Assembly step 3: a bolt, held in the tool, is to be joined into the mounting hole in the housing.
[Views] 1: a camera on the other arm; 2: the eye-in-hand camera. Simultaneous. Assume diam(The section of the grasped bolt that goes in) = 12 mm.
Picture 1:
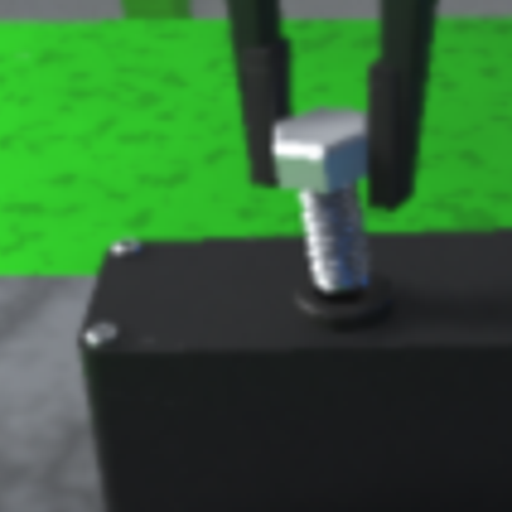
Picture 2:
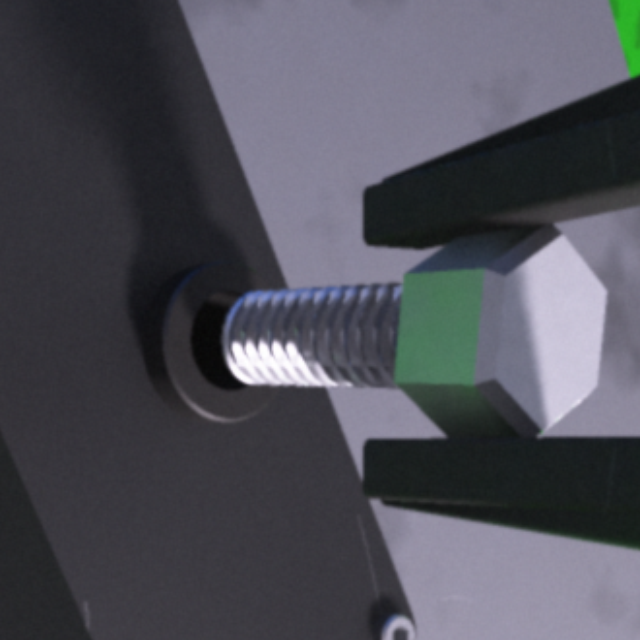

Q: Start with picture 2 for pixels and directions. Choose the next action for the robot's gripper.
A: Swing the bolt's back end 5 degrees up in the image and 4 degrees toward the camera, pivoting on its tip. Then guide it straight in.
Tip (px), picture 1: (343, 275)
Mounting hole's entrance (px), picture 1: (344, 289)
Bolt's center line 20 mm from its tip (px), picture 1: (330, 192)
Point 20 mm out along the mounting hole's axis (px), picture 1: (341, 205)
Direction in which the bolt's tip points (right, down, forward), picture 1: [0.20, 0.81, 0.55]
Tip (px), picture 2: (253, 337)
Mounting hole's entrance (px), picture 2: (230, 341)
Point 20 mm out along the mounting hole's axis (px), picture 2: (364, 324)
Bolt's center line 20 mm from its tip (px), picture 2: (405, 335)
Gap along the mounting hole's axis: 4 mm
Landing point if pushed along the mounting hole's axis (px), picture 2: (232, 340)
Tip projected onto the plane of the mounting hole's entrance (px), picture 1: (344, 290)
